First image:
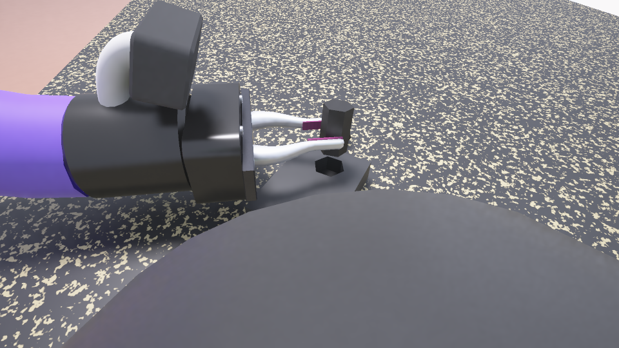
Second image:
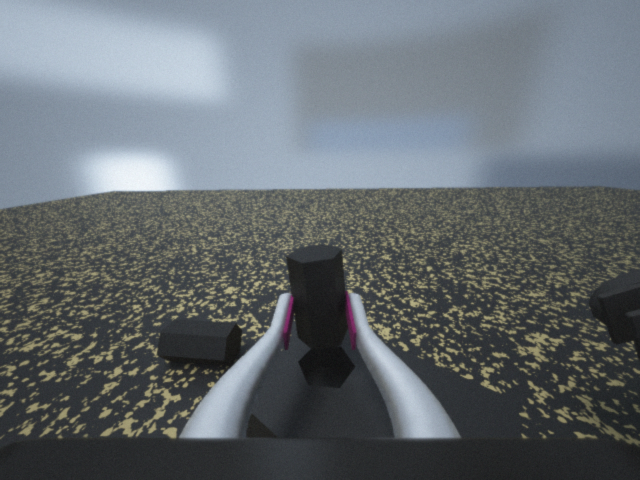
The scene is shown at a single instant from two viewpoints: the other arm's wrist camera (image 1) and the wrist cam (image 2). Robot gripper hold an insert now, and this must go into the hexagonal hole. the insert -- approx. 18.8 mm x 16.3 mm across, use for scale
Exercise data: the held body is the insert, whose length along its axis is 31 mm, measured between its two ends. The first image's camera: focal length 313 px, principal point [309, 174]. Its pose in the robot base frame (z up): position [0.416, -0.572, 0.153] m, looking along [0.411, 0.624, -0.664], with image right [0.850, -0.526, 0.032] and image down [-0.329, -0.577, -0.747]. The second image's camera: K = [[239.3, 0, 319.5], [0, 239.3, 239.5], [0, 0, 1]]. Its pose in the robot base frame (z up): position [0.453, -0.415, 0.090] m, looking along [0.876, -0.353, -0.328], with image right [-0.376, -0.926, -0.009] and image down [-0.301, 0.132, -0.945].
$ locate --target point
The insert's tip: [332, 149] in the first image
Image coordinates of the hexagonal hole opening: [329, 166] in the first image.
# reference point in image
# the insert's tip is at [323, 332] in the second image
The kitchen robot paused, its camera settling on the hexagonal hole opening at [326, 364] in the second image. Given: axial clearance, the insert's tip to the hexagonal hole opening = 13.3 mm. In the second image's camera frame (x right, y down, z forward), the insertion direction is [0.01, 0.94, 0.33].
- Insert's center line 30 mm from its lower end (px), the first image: [338, 107]
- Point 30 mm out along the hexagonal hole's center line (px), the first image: [332, 129]
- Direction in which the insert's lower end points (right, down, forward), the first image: [-0.08, 0.81, 0.59]
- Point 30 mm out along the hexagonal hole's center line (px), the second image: [326, 295]
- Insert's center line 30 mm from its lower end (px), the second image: [314, 255]
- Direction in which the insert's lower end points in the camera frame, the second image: [0.10, 0.96, 0.27]
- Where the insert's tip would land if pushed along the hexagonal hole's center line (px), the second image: [323, 361]
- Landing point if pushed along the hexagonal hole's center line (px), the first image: [330, 164]

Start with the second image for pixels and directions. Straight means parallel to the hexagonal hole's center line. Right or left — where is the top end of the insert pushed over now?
It is pushed over to the left.

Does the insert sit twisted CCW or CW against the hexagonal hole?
It sits twisted 15° CCW.

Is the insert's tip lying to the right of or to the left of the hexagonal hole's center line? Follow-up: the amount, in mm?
Left, 1.1 mm

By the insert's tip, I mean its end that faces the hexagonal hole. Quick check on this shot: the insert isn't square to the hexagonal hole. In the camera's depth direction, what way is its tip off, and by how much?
Toward the camera, 3°

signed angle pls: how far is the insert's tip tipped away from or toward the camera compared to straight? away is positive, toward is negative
-3°

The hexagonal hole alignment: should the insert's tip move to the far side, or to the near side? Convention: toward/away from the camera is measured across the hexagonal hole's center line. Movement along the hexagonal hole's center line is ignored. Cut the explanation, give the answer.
Near side

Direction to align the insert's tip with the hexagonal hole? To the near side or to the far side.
Near side
